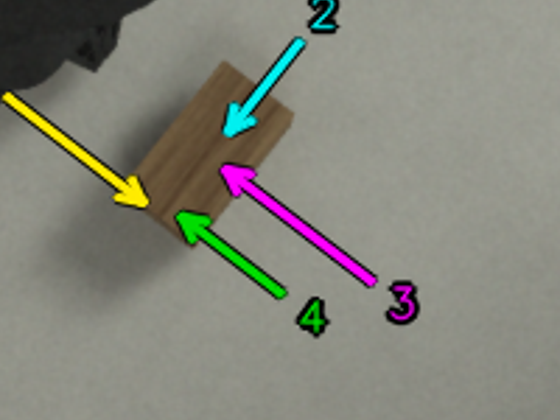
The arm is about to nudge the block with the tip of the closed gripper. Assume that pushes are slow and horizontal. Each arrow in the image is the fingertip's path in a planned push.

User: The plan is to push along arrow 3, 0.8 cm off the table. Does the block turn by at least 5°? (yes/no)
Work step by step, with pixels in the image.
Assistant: The push goes from [371, 281] to [226, 169].
In the image, it goes mostly left.
The center of mass is at [208, 156].
The push's line passes through the center of mass.
Pushing left, through the center of mass, slides it with almost no turn.
Answer: no
